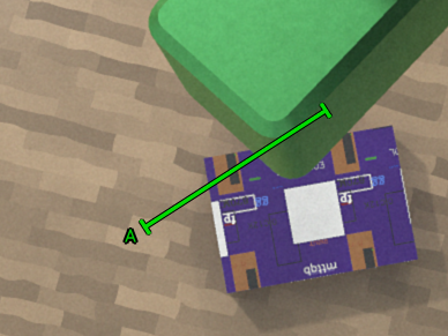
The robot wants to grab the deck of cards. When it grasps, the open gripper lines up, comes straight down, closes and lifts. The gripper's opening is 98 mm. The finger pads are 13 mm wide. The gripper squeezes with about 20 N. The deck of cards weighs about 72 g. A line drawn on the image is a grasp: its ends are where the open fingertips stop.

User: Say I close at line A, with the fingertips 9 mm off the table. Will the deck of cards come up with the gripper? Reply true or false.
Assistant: false
